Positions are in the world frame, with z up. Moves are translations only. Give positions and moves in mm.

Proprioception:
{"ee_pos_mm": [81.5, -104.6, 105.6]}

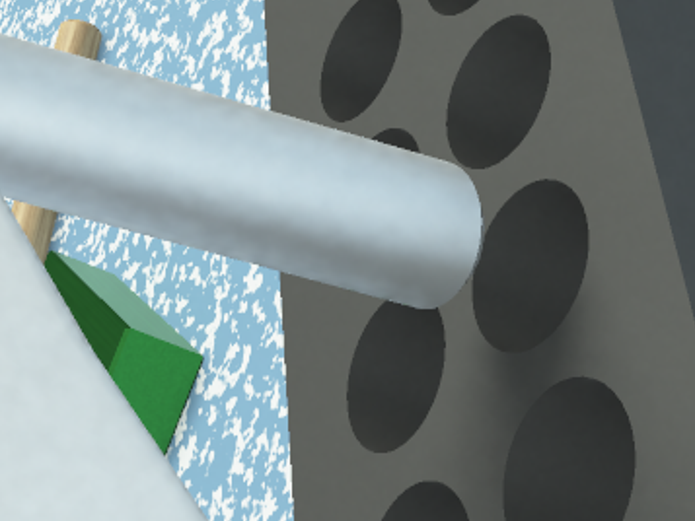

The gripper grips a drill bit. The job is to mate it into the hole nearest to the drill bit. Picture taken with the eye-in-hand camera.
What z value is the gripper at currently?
105.6

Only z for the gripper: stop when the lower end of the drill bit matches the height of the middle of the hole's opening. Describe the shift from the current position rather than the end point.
[0.0, 0.0, -8.6]
